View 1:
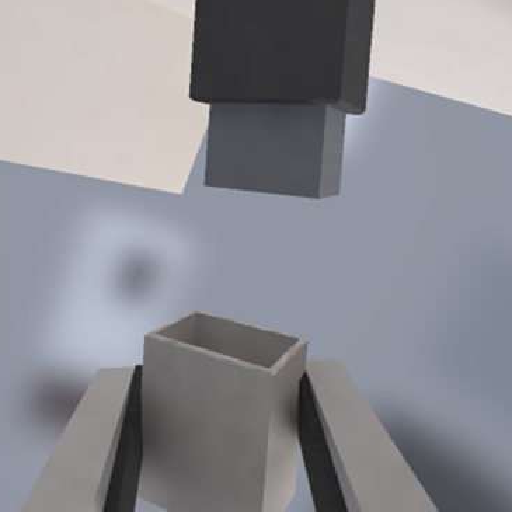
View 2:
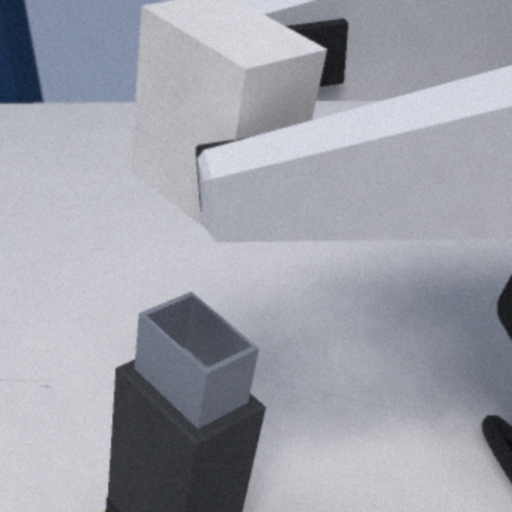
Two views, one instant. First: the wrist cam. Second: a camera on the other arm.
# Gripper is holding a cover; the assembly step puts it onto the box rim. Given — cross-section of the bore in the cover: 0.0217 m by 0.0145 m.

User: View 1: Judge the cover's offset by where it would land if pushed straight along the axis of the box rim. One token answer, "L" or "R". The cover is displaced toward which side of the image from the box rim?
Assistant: L
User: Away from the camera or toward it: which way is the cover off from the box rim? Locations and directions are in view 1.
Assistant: toward
